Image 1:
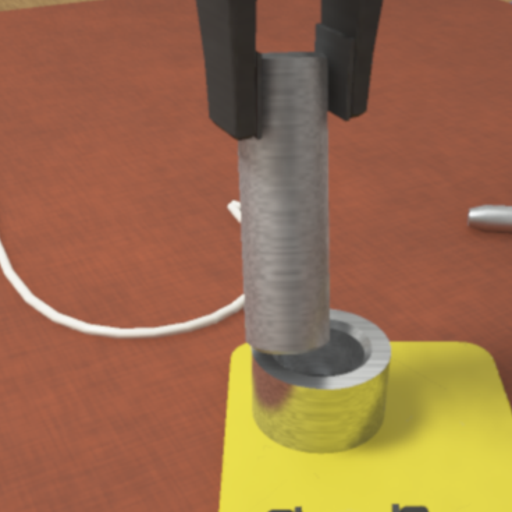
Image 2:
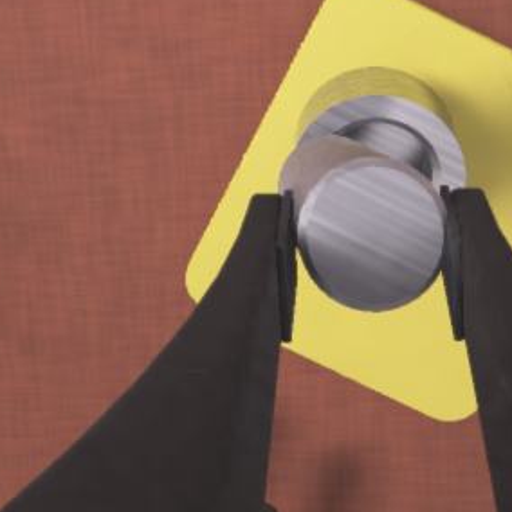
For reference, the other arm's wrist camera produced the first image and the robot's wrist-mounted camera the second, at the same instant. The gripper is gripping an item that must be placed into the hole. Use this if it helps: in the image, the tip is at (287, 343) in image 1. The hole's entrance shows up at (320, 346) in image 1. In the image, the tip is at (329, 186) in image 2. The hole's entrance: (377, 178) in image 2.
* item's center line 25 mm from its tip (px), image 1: (285, 254)
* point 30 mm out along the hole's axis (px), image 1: (325, 254)
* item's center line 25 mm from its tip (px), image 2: (340, 198)
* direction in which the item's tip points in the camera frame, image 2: [-0.04, 0.08, 1.00]
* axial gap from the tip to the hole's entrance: 4.5 mm
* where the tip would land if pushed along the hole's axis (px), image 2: (329, 179)
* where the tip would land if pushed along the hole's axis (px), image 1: (287, 356)

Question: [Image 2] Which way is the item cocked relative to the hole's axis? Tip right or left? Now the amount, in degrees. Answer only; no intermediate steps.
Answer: left, 7°

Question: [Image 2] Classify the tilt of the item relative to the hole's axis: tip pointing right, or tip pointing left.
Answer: left

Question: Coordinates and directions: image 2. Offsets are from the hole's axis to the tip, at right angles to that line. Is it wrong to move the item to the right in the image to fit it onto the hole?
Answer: No

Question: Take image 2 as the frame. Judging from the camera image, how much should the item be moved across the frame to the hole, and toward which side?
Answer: 10.9 mm toward the right

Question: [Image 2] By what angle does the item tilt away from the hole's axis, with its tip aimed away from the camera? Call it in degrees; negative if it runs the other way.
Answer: 17

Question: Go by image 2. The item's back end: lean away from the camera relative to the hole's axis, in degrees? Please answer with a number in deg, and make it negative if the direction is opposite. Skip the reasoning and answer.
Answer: -17
